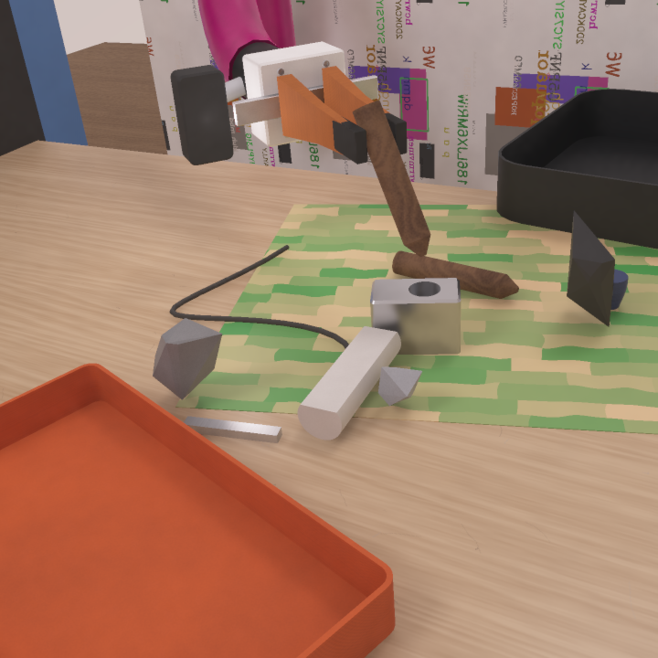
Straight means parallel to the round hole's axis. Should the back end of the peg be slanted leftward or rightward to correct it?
It should be slanted rightward.
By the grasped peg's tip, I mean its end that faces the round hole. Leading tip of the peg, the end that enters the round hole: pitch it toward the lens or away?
Away
